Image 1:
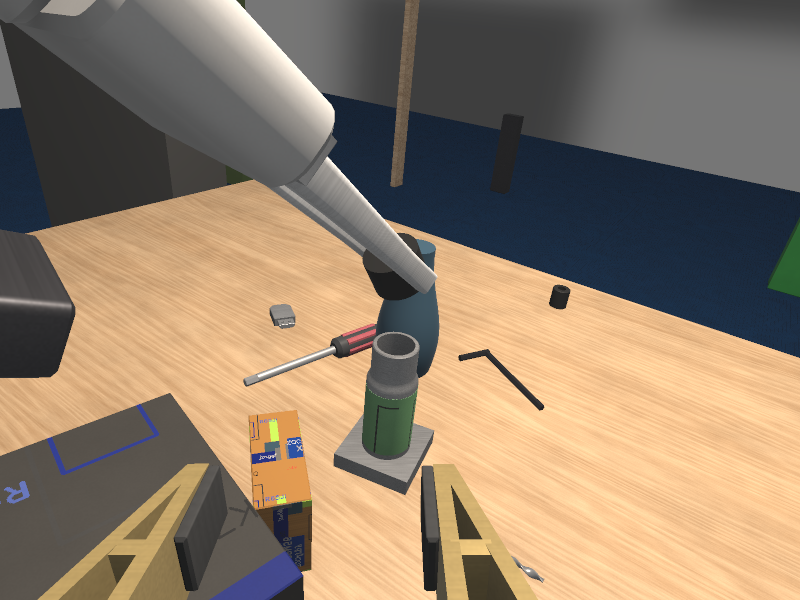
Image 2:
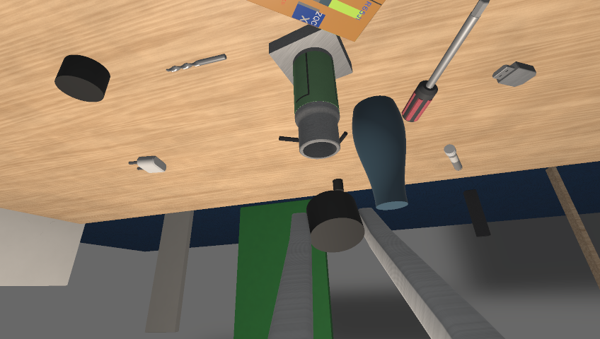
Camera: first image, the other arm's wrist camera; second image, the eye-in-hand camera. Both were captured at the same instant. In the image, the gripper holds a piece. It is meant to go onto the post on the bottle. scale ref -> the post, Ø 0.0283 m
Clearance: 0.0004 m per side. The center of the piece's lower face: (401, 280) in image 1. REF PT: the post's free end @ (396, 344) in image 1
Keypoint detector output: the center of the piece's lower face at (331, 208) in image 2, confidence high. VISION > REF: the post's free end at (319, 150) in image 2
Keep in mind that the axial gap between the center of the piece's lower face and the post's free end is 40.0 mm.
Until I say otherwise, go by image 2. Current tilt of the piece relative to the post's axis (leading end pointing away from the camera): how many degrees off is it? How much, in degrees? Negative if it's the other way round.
+27

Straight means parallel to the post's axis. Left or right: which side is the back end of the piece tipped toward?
Right

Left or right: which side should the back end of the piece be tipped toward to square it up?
Left

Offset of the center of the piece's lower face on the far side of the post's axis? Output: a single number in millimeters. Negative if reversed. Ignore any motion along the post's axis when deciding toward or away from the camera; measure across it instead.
+3.8
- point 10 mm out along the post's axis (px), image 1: (397, 330)
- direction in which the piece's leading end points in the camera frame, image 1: [0.29, 0.67, 0.68]
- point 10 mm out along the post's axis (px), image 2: (320, 163)
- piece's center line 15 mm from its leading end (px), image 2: (335, 226)
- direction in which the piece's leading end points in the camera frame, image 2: [-0.07, -0.62, 0.78]
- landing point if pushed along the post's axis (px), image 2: (325, 152)
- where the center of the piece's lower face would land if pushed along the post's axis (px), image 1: (395, 338)
